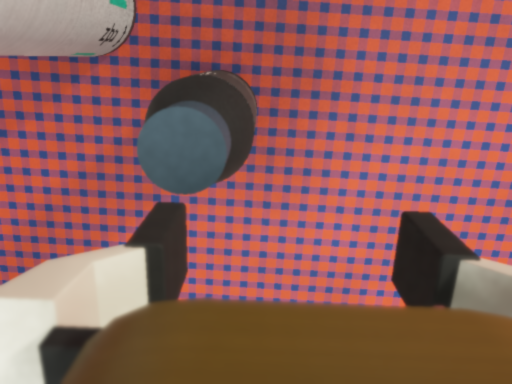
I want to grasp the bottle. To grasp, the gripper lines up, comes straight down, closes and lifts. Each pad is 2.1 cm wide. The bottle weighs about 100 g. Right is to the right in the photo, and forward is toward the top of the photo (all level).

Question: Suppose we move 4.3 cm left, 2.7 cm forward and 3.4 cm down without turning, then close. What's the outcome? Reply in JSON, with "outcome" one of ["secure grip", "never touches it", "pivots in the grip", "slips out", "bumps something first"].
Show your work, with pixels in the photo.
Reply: Open fingertips: (80, 130) and (252, 137)
Their height above the table: 9.5 cm
Way in: clear.
The fingers overlap it by 2.1 cm from their tips.
Width at the pads: 3.2 cm
Once gripped, the pads press on it about 25° from head-on.
Weight: about 100 g
Center of mass: (208, 121), 0.2 cm horizontally from the middle of where it's gripped
The pads can hold that.
Answer: {"outcome": "secure grip"}

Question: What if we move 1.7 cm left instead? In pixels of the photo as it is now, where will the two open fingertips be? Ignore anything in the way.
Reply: (130, 238) and (337, 246)

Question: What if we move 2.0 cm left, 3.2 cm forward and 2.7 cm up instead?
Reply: (62, 153) and (357, 163)
